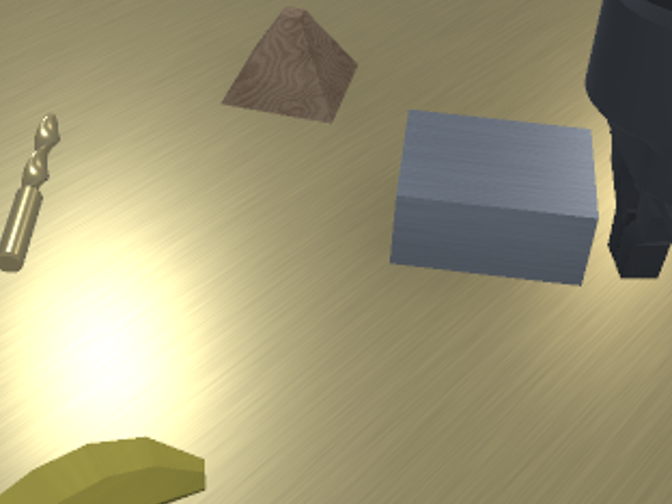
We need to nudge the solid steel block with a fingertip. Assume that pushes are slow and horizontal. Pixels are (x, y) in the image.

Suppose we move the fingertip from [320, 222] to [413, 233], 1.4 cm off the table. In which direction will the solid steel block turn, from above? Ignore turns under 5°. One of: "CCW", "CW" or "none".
CCW
